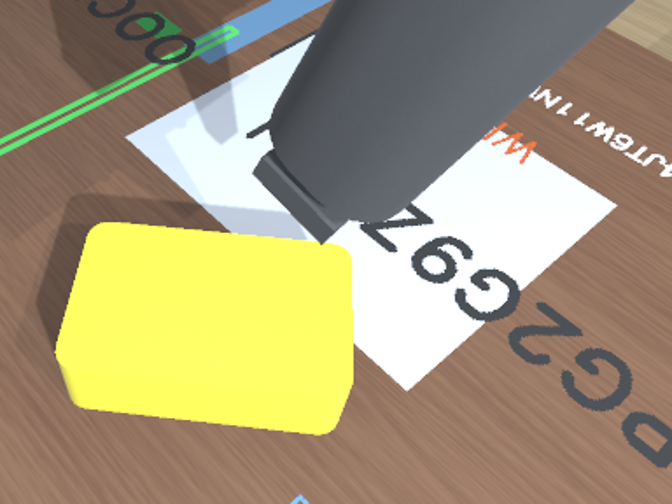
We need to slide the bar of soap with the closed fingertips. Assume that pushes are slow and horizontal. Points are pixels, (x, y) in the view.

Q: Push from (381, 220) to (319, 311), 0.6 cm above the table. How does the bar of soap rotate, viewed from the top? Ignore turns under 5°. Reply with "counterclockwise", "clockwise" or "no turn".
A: clockwise
